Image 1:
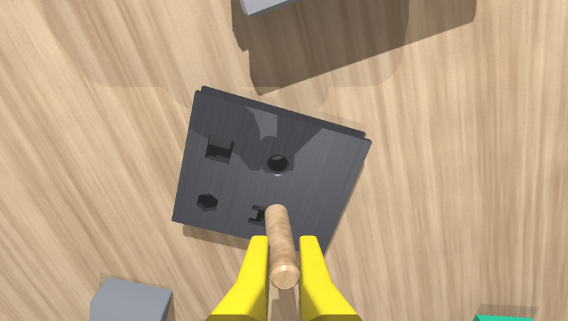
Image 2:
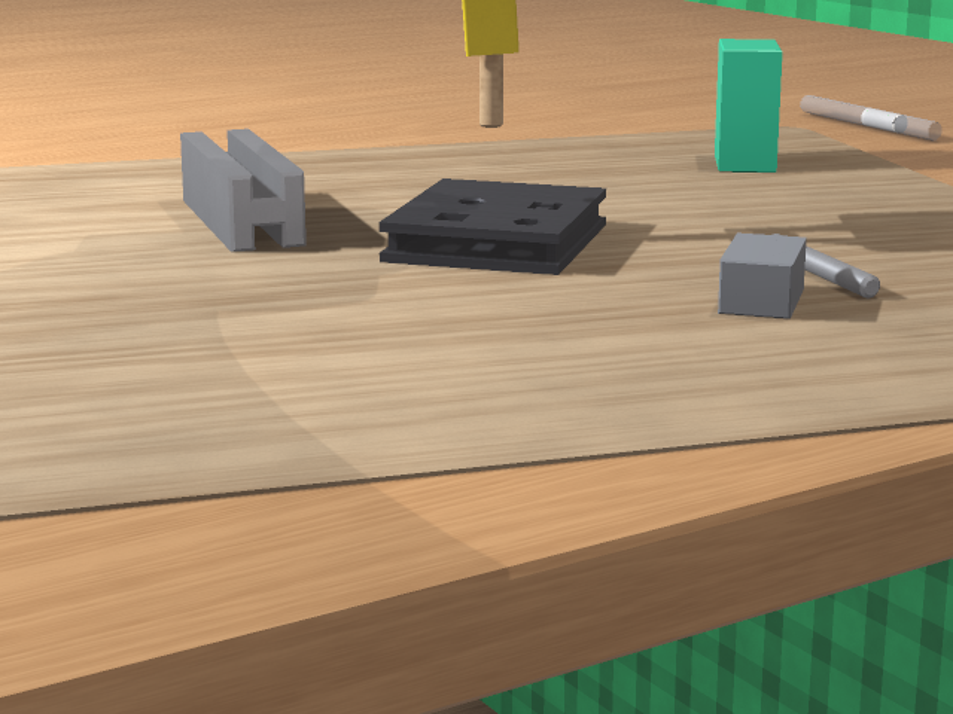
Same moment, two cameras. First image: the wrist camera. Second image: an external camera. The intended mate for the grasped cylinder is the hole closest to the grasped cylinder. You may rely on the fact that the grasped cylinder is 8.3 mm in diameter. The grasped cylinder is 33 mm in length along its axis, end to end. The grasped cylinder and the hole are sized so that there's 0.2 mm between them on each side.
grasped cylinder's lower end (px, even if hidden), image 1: (275, 212)
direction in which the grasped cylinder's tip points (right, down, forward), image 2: [0.00, 0.98, 0.20]
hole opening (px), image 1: (277, 165)
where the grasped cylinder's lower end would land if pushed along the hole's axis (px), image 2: (491, 201)
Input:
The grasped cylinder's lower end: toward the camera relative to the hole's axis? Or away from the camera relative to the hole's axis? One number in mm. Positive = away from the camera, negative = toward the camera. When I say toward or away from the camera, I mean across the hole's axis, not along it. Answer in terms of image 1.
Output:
6.7
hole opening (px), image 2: (472, 201)
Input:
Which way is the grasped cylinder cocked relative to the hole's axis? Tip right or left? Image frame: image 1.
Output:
left
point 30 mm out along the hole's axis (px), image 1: (276, 201)
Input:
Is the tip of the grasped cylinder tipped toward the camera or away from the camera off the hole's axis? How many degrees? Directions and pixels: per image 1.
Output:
0°
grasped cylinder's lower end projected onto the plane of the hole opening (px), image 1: (277, 179)
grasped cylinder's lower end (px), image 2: (491, 126)
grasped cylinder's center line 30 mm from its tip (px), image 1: (284, 272)
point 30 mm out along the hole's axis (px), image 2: (471, 116)
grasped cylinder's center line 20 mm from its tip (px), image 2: (491, 68)
